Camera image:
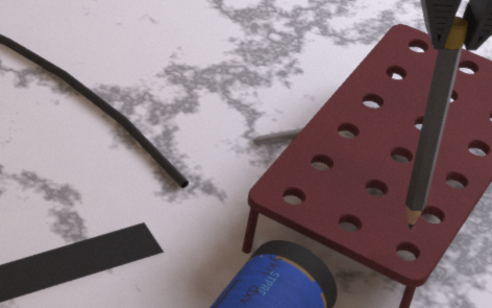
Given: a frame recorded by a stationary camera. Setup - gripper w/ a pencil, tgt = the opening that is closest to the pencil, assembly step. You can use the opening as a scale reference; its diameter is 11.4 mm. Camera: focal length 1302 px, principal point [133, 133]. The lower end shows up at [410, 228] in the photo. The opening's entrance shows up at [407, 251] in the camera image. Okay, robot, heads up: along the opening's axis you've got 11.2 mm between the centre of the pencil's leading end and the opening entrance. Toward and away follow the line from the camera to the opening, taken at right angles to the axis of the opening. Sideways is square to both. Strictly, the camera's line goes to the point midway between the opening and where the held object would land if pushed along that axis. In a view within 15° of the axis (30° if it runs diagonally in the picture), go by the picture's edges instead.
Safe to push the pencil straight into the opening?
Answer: Not yet. Swing the pencil's top 3.7° to the right and 2.3° toward the viewer, pivoting on its lower end. Shift the pencil 2 mm to the right and 5 mm toward the viewer. Then guide it straight in.
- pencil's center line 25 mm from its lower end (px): [418, 190]
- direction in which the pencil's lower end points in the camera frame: [-0.03, 0.79, 0.62]
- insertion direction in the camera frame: [-0.08, 0.74, 0.66]
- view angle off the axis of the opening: 46.0°
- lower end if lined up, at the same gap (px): [412, 235]
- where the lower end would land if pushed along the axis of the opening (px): [405, 243]
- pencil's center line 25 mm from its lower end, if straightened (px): [421, 192]
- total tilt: 4.3°
